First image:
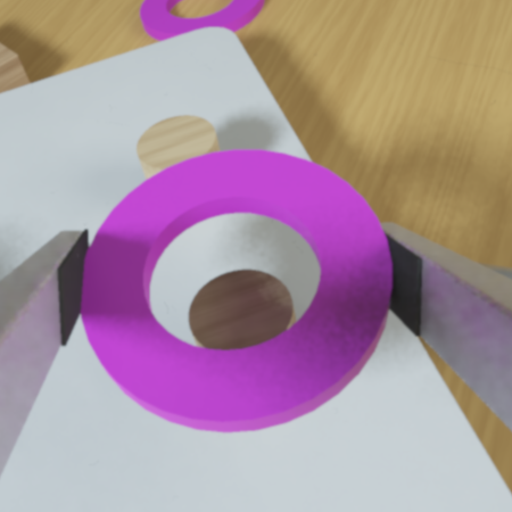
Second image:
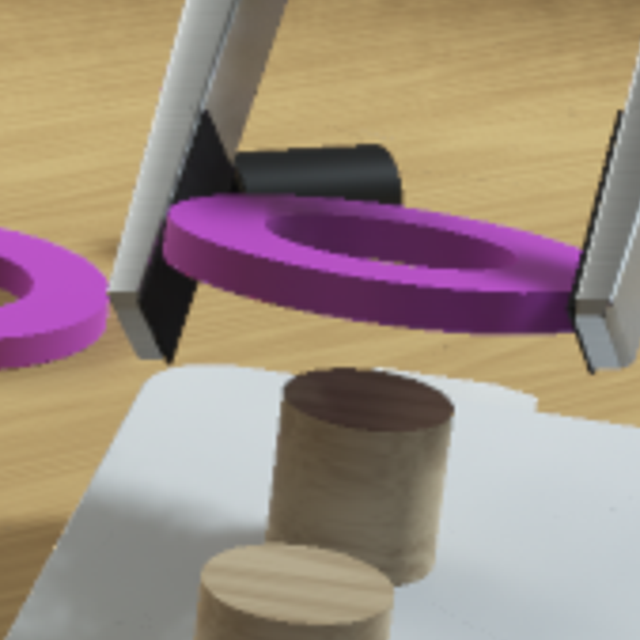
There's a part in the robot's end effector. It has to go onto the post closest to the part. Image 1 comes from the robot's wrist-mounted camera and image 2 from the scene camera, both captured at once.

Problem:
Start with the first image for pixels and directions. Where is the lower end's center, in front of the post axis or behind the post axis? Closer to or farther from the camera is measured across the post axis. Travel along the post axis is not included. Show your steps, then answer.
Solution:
The first image: lower end at [234, 283], post at [239, 310]
The second image: lower end at [385, 283], post at [368, 399]
Let g be the gap along the axis, d the offset away from the first image's camera, and s the offset to the right in the first image
s ≈ 0.3 mm
In the first image it looks 4.8 mm out along the axis: 0.62 g + 0.79 d = 4.8
In the second image it looks 13.7 mm out along the axis: 0.94 g - 0.35 d + 0.06 s = 13.7
Solving: g = 13.0 mm, d = -4.1 mm
Answer: in front
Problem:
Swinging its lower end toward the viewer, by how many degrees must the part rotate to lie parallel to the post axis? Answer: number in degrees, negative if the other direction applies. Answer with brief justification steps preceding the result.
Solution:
If it were straight, the part would be seen about 40° from end-on
It's seen about 31° from end-on
Its top leans 40 - 31 = 9° toward the viewer, so its lower end points away from the viewer
Answer: 9
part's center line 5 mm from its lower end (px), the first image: [230, 268]
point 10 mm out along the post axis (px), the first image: [230, 277]
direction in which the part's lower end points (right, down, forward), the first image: [0.18, 0.59, 0.79]
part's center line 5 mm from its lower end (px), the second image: [391, 242]
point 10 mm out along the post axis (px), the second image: [378, 319]
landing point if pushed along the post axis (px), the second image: [373, 387]
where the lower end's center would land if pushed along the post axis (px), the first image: [246, 327]
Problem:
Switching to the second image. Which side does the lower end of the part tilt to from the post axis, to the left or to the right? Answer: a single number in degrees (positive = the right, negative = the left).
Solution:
-1
